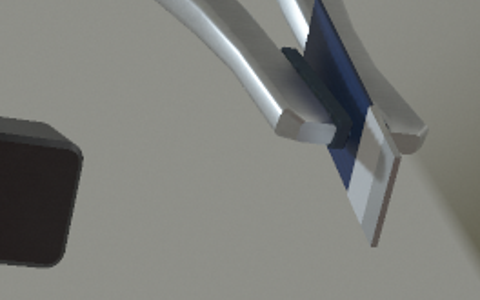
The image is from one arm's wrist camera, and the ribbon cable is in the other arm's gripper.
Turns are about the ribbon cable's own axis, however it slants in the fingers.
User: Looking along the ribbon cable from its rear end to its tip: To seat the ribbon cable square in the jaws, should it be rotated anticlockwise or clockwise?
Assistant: Anticlockwise
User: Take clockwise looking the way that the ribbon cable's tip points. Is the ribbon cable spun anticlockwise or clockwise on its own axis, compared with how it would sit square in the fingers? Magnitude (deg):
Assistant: Clockwise, 13°
